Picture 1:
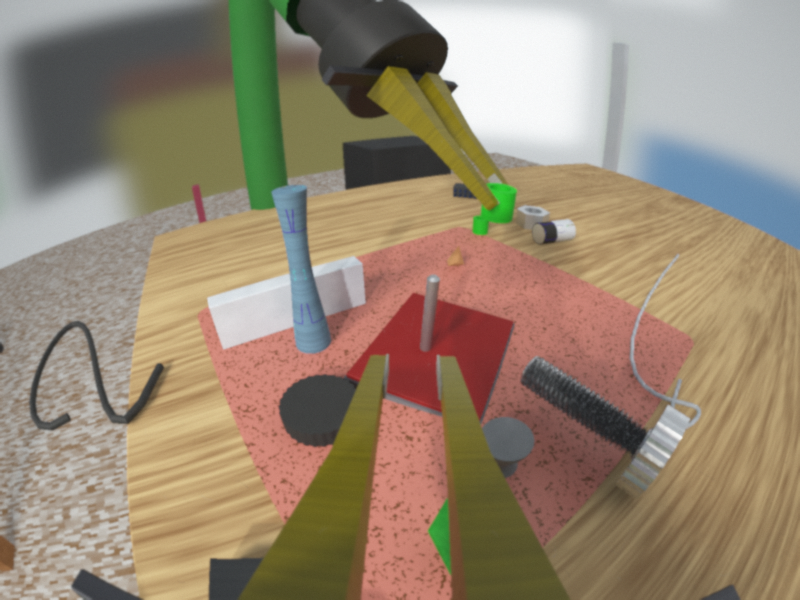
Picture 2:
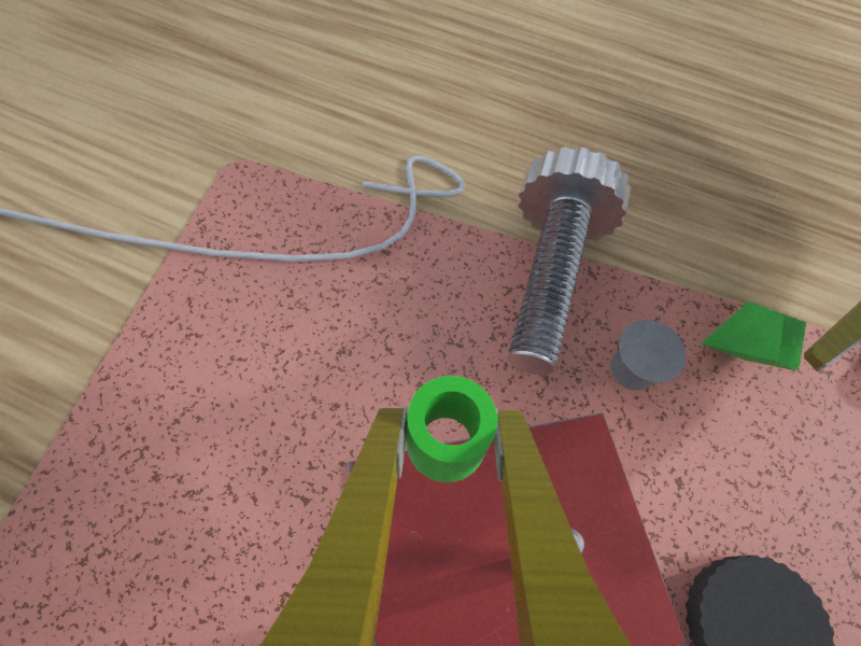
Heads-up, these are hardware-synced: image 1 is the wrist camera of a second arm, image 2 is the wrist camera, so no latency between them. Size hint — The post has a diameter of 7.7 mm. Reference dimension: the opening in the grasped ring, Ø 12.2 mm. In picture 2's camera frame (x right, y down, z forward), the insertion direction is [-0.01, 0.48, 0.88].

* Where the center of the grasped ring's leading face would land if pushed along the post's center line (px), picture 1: (488, 264)
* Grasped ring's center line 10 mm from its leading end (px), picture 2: (449, 429)
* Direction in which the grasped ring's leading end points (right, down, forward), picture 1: [-0.02, 0.82, 0.58]
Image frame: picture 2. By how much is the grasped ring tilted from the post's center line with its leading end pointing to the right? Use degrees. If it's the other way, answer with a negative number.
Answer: -2
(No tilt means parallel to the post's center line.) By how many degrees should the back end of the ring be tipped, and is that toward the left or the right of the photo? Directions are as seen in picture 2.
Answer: 2°, toward the left.
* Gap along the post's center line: 32 mm
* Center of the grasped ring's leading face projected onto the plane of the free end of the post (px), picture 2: (442, 473)
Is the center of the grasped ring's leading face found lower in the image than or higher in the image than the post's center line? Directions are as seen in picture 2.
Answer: Higher
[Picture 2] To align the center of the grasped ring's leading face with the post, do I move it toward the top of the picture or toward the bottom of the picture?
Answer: Down
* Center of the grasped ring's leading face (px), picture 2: (446, 442)
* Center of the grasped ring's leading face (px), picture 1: (496, 217)
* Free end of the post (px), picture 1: (433, 276)
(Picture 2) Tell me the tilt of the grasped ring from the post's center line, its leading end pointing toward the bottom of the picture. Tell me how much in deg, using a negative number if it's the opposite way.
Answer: 0
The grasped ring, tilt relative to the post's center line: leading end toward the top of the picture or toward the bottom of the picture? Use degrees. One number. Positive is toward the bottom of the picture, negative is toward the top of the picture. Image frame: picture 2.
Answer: 0
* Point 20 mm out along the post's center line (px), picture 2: (590, 531)
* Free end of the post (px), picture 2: (571, 541)
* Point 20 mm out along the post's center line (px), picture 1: (437, 245)
